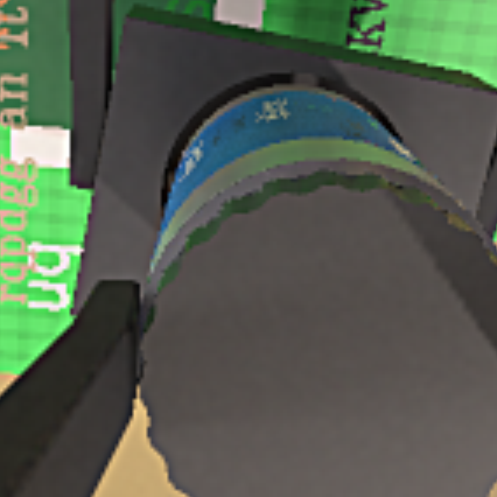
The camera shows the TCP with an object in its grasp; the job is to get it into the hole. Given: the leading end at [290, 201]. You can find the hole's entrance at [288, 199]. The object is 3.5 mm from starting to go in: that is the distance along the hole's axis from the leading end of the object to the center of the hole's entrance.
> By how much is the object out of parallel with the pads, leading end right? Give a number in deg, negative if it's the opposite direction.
1
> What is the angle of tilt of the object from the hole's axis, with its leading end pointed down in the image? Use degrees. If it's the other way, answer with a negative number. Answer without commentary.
2
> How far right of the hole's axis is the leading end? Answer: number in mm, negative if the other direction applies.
0.3
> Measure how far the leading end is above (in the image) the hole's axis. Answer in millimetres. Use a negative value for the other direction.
0.2
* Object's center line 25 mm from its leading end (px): [295, 222]
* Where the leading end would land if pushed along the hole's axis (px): [289, 198]
